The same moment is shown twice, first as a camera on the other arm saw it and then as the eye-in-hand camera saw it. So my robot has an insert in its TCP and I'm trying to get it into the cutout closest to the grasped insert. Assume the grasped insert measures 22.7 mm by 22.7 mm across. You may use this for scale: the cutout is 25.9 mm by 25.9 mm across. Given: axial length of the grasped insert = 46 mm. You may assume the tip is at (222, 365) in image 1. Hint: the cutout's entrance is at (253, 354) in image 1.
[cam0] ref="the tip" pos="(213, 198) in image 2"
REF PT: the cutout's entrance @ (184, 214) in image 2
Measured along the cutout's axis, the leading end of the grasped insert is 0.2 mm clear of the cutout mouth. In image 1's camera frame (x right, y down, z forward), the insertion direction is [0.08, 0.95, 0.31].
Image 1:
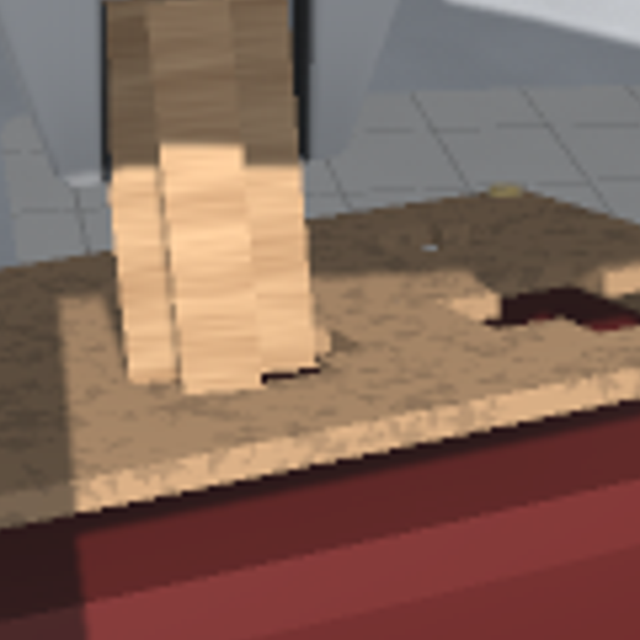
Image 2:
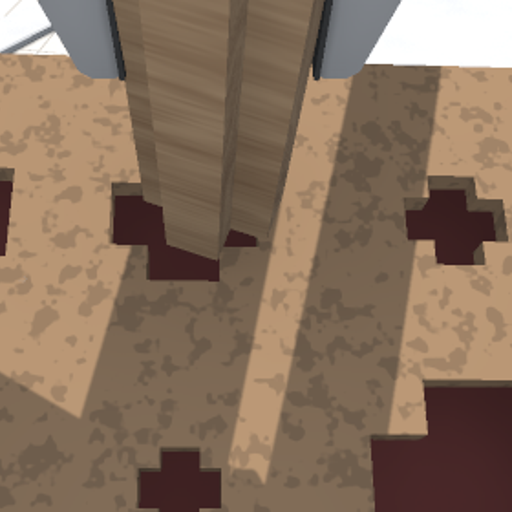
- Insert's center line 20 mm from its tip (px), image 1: (208, 207)
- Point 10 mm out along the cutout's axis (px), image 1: (246, 277)
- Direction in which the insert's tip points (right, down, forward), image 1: [0.08, 0.95, 0.31]
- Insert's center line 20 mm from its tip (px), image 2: (216, 102)
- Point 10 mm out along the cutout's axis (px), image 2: (182, 172)
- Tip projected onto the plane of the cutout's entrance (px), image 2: (213, 199)
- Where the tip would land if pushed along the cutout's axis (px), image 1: (222, 366)

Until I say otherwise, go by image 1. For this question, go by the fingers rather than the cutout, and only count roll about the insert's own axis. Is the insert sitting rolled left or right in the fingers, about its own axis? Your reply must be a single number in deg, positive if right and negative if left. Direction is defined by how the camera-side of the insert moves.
-19

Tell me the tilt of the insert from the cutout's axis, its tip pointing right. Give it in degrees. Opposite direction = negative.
0

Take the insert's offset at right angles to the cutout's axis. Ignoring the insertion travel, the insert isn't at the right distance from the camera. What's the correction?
Move it farther from the camera.

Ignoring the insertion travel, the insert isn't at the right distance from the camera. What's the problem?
It's too close to the camera.

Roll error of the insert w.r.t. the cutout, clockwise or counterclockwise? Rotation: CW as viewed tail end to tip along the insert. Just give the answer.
Clockwise

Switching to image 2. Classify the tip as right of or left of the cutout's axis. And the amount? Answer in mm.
5 mm right
